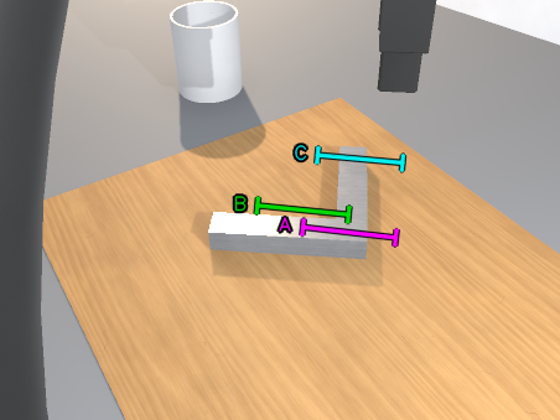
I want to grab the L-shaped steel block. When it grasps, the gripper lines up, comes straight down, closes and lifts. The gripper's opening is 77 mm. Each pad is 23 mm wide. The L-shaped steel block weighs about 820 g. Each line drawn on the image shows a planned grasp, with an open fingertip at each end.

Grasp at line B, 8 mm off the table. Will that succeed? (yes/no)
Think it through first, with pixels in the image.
Open fingertips: (257, 205) and (348, 214)
Way in: a finger hits the L-shaped steel block at (350, 213).
Answer: no
